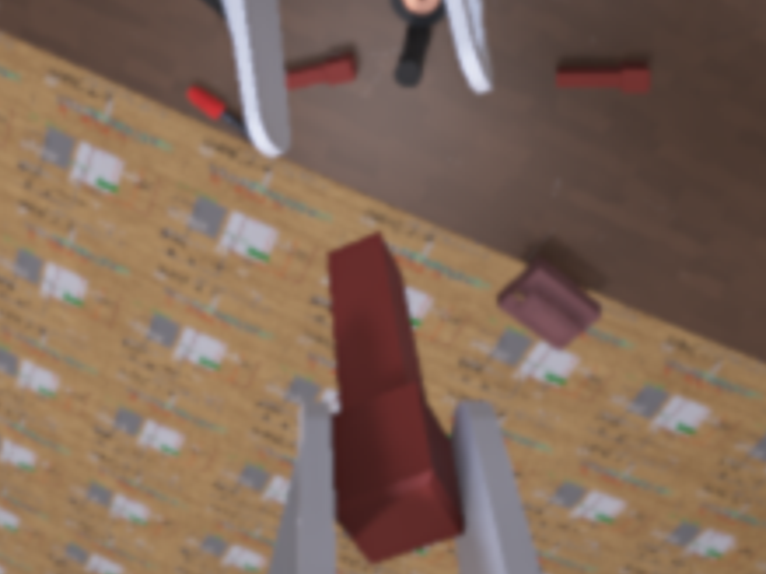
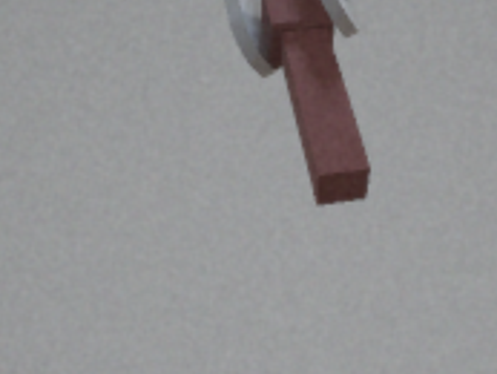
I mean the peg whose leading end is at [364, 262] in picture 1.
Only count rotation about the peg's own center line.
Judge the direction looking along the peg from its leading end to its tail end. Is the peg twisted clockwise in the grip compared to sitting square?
Yes
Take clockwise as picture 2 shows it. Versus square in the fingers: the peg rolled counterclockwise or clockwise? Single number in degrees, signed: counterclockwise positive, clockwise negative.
-28
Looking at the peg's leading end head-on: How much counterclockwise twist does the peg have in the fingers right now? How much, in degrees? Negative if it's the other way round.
-28
